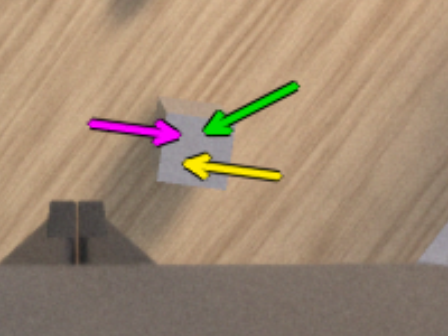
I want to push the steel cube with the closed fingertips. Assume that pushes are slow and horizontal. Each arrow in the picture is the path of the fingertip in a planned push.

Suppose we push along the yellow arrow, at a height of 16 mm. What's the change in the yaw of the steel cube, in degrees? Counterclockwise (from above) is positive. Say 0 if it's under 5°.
-47
